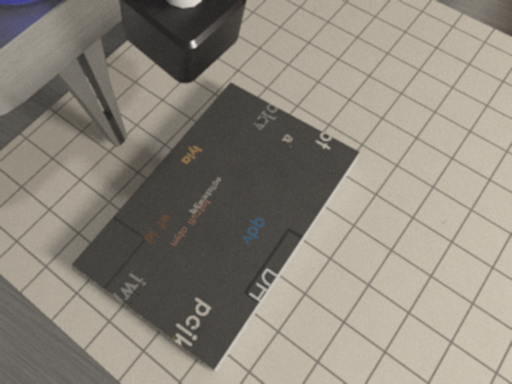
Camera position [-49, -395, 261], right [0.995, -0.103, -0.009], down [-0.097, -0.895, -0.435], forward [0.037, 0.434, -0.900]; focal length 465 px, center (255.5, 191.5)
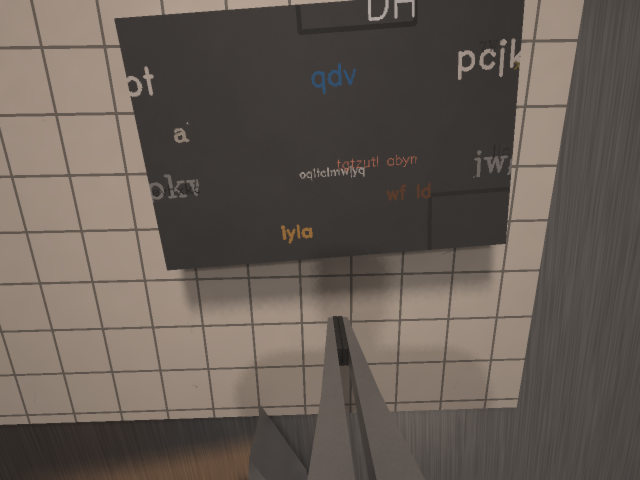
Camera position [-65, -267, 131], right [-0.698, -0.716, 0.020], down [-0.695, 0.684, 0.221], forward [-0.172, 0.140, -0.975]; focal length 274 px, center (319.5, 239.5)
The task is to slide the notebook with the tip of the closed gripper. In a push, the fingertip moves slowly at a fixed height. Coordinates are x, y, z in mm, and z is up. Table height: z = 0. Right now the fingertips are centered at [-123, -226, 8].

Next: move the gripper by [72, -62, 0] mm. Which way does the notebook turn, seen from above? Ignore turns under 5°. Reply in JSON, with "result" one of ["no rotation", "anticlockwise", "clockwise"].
{"result": "no rotation"}
